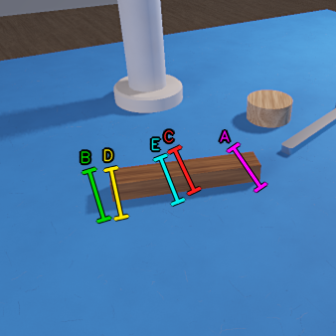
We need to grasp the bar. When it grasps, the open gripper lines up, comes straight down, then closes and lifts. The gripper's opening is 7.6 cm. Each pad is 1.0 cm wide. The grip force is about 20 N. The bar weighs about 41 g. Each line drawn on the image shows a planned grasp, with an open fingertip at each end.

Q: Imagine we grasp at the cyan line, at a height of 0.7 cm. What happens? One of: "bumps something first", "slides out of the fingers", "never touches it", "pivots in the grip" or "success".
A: success
